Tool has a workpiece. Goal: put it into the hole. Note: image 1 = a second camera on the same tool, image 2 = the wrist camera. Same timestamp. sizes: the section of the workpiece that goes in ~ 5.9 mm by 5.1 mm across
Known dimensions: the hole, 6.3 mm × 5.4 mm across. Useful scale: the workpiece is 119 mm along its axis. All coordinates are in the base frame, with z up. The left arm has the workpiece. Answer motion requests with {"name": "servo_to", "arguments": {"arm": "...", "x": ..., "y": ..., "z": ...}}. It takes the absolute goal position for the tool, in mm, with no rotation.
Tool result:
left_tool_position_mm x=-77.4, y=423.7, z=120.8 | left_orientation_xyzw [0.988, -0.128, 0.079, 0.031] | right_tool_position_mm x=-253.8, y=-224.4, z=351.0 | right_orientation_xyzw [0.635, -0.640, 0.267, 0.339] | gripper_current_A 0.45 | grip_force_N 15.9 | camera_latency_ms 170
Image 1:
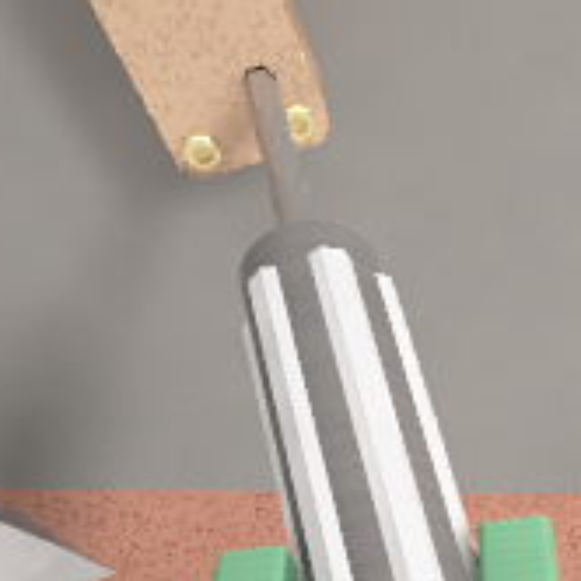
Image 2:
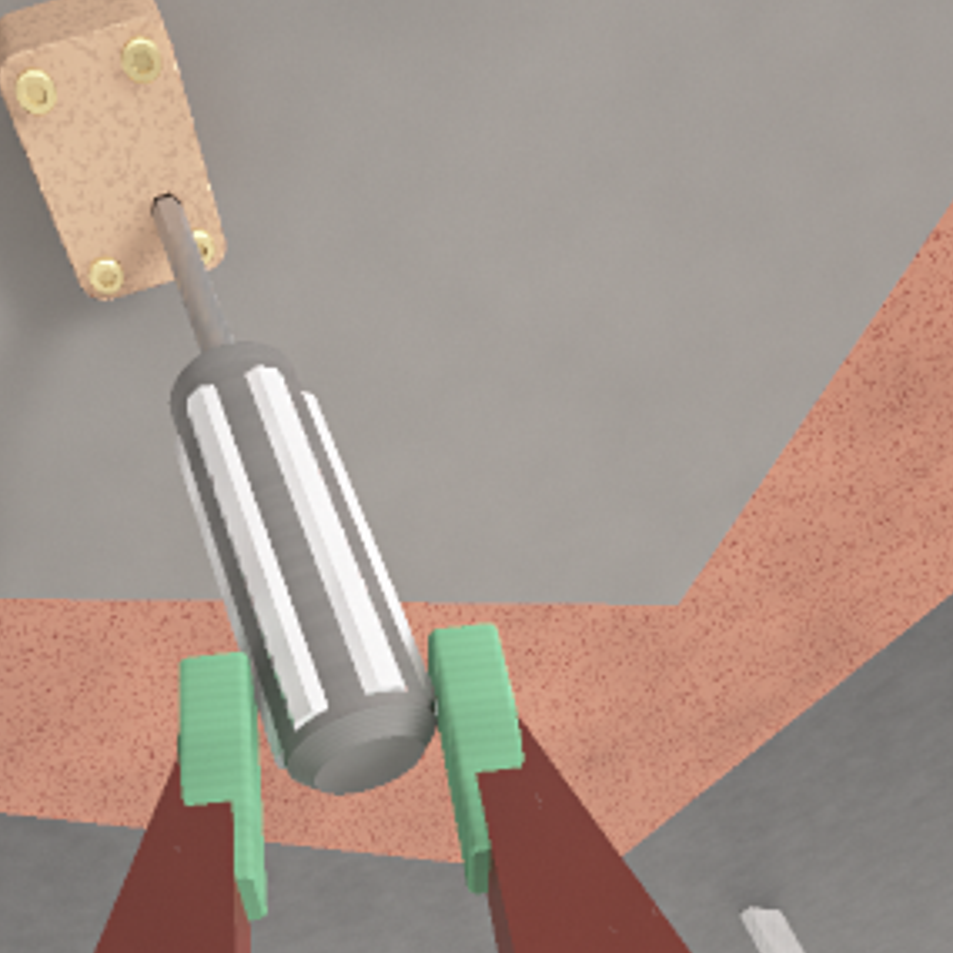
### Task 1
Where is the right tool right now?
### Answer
x=-253.8, y=-224.4, z=351.0

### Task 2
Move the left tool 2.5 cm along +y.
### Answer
{"name": "servo_to", "arguments": {"arm": "left", "x": -77.4, "y": 448.7, "z": 120.8}}

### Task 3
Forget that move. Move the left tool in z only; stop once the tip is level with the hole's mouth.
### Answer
{"name": "servo_to", "arguments": {"arm": "left", "x": -77.4, "y": 423.7, "z": 120.2}}
